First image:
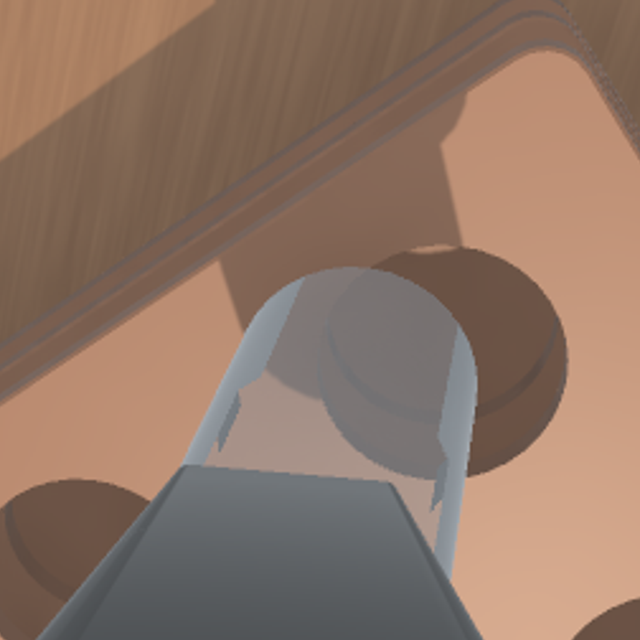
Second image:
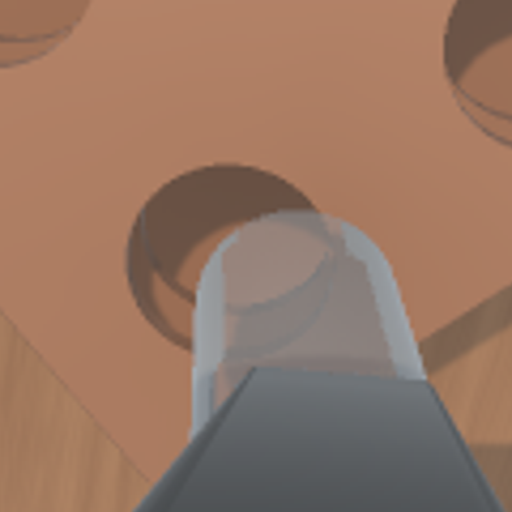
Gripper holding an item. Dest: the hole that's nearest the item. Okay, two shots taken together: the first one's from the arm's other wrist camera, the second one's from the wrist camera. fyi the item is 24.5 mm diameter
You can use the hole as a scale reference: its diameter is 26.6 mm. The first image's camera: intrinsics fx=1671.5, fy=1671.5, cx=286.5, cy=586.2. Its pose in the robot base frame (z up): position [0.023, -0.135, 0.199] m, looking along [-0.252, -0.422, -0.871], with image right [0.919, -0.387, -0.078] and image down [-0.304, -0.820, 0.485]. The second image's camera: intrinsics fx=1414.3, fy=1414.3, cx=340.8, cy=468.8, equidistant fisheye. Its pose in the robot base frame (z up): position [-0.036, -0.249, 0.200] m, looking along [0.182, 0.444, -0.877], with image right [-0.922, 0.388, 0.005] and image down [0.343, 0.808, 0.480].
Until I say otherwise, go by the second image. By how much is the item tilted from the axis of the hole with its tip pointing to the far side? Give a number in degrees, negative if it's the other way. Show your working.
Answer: Tip at [296, 303]
10 mm back along its center line: [300, 335]
If it were straight, that would be at [294, 336]
The difference has a component of 1.4 px to the near side
At about 7.99 px/mm, that's 1.4 / 7.99 = 0.2 mm
Its rear end leans asin(0.2 / 10) = 1° that way, so its tip points to the far side
So: 1

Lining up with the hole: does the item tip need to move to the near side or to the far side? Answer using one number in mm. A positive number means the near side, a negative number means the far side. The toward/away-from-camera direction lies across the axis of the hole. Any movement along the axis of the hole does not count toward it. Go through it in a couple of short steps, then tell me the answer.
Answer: The second image: tip at [296, 303], hole at [229, 264]
The first image: tip at [356, 379], hole at [441, 367]
Let g be the gap along the axis, d the offset away from the second image's camera, and s the offset to the right in the second image
s ≈ 8.8 mm
In the second image it looks 3.1 mm out along the axis: 0.35 g + 0.93 d - 0.06 s = 3.1
In the first image it looks 1.1 mm out along the axis: 0.37 g - 0.91 d - 0.18 s = 1.1
Solving: g = 8.7 mm, d = 0.6 mm
So: 0.6
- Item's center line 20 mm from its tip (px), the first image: [331, 463]
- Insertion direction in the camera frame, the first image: [0.08, -0.49, 0.87]
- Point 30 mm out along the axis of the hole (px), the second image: [211, 362]
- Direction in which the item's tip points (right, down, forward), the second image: [-0.08, -0.47, 0.88]
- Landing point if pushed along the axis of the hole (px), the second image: [298, 277]
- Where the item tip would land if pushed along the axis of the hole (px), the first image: [360, 348]

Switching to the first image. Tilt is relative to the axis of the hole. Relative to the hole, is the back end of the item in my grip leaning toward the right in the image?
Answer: No
